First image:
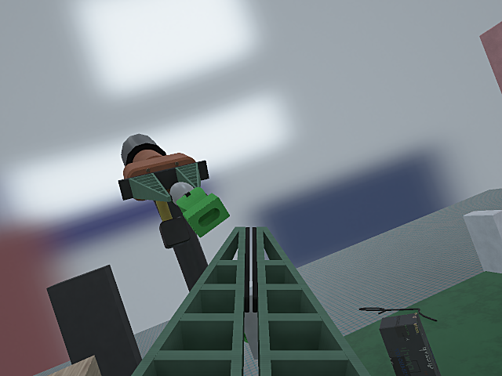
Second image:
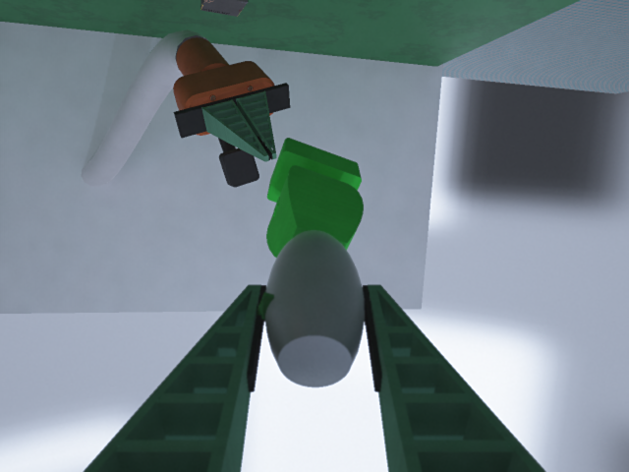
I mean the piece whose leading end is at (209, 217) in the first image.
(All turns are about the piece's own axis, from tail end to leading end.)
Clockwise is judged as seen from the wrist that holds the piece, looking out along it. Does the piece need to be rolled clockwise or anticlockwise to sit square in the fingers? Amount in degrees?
21° anticlockwise
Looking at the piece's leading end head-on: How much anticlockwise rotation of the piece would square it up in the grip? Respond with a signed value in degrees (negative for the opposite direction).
-21
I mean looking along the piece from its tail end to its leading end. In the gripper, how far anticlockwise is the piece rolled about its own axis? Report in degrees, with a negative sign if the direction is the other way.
-21
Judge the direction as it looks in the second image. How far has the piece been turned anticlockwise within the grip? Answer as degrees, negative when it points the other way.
-21
